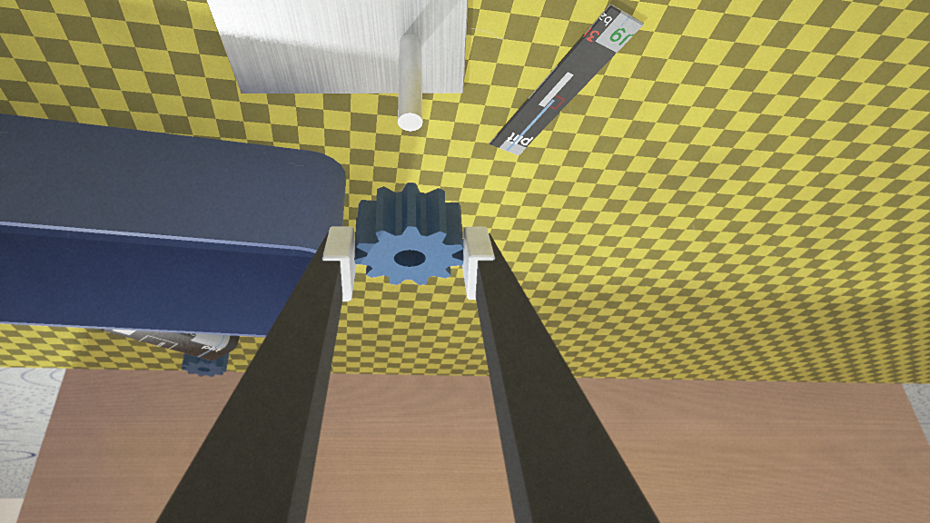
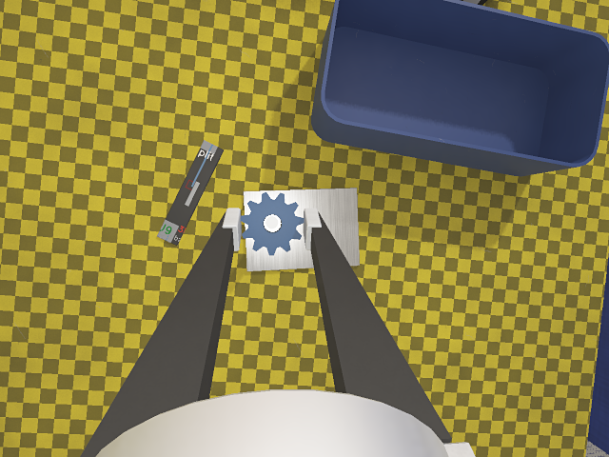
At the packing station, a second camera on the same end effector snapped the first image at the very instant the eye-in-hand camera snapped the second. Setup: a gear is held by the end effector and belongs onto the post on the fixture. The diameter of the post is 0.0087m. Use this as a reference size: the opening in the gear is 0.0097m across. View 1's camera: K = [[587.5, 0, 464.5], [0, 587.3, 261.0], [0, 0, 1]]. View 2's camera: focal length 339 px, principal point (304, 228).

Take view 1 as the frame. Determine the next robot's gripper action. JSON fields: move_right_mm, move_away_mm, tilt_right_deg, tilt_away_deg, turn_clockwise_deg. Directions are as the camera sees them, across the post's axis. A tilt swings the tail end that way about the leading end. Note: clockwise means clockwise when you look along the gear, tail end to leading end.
{"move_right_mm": 0.1, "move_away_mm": 0.0, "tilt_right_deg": 0, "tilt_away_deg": 0, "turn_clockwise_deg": 0}
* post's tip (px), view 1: (410, 122)
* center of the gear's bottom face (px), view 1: (409, 216)
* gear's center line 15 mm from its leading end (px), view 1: (409, 256)
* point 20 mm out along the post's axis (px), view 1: (410, 165)
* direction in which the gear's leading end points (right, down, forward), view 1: [-0.05, -0.85, 0.52]
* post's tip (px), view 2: (271, 222)
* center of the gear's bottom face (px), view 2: (272, 223)
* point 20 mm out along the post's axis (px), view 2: (272, 222)
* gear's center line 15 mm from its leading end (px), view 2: (272, 223)
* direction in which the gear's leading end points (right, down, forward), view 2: [-0.09, -0.03, 1.00]
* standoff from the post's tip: 40.8 mm
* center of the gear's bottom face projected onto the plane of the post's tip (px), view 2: (272, 222)
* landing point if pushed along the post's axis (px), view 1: (409, 122)

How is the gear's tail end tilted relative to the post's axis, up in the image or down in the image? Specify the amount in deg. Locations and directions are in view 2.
0°
